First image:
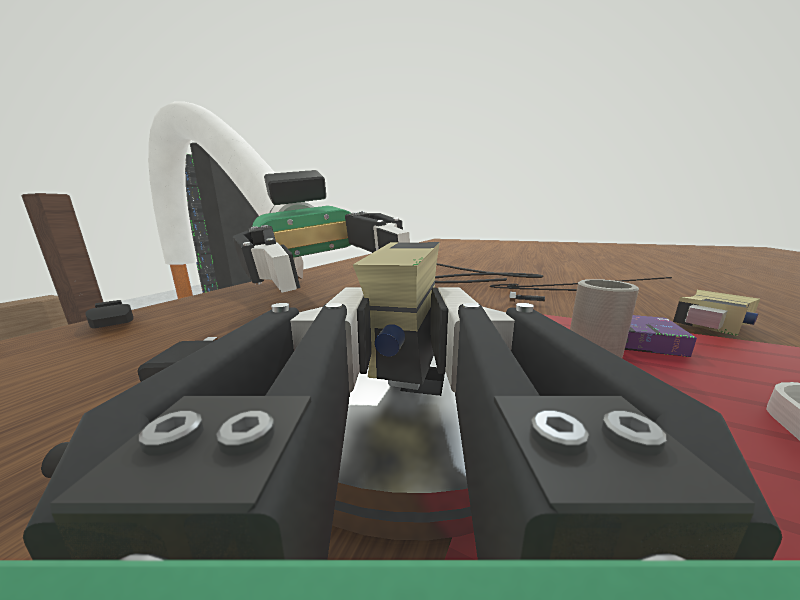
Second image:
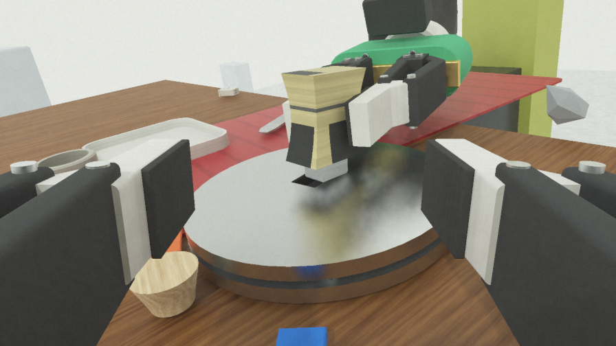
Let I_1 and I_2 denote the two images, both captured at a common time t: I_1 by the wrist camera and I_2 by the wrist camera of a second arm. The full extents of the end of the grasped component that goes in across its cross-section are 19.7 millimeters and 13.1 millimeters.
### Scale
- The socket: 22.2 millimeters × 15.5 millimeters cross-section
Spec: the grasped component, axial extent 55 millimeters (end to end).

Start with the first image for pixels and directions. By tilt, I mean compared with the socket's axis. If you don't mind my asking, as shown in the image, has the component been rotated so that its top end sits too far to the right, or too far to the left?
Its top end sits 3° too far to the left.
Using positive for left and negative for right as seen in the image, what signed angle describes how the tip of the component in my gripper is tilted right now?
-3°
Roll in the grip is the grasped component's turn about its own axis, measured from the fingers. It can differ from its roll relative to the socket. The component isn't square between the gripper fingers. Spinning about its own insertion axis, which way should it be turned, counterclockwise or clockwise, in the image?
counterclockwise
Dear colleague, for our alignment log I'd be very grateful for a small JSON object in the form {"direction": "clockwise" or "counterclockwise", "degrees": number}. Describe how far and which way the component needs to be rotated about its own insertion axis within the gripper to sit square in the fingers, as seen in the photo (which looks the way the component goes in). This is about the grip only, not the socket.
{"direction": "counterclockwise", "degrees": 17}
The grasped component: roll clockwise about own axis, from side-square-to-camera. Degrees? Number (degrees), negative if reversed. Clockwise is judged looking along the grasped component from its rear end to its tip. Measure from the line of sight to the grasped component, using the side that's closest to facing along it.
+18
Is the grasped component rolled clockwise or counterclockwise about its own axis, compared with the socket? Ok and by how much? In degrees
5° clockwise
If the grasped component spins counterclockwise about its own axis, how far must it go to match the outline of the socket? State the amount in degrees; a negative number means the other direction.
+5
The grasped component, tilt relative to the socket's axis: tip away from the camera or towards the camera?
away
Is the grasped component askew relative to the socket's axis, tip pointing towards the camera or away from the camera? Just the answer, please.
away
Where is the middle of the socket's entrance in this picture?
[424, 378]
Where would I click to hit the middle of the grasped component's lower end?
[409, 375]
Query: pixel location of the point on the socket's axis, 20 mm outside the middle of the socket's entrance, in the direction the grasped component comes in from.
[425, 337]
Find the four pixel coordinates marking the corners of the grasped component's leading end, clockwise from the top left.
[402, 362], [427, 365], [417, 389], [389, 386]
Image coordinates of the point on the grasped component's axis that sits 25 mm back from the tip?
[406, 324]
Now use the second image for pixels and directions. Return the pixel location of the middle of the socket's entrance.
[316, 176]
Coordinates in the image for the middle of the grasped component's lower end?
[326, 174]
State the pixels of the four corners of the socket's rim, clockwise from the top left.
[292, 181], [317, 167], [339, 171], [314, 186]
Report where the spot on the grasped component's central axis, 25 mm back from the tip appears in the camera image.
[325, 129]
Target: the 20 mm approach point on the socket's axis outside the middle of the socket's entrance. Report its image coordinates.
[311, 142]
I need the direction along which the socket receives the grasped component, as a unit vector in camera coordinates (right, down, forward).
[0.13, 0.91, 0.39]
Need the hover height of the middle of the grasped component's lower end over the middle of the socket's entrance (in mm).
1.7
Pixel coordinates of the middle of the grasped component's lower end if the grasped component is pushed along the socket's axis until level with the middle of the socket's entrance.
[327, 177]
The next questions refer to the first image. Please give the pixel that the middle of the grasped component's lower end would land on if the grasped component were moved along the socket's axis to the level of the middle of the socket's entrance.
[409, 378]
